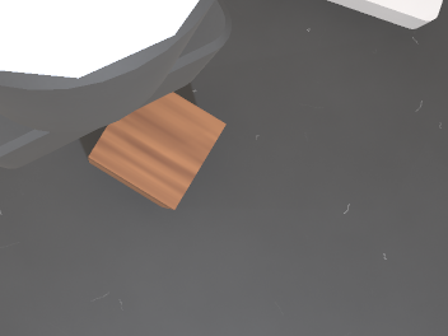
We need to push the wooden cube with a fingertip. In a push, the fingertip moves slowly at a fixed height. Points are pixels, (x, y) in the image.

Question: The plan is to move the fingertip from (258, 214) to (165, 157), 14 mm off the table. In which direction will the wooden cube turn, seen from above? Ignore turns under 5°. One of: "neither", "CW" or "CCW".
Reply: neither
